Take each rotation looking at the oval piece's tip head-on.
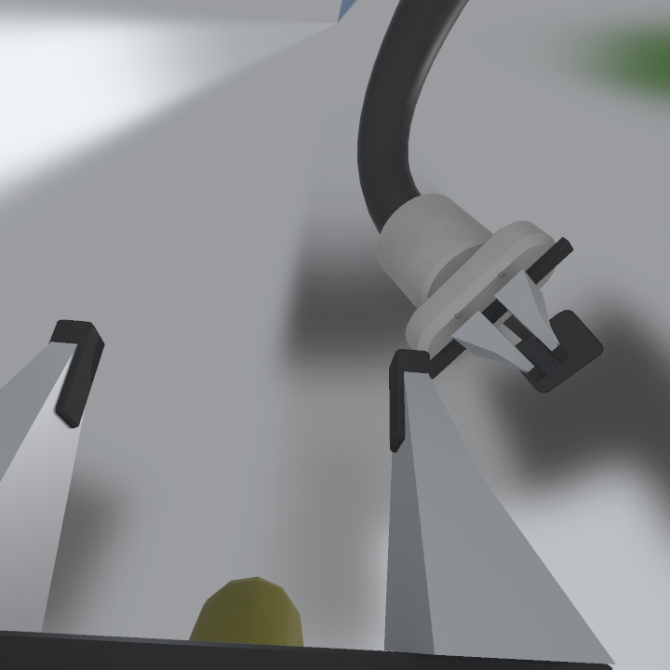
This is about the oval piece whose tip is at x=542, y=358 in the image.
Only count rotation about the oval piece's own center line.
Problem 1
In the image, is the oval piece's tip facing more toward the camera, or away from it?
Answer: toward

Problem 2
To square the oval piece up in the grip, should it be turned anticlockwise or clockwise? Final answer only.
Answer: anticlockwise
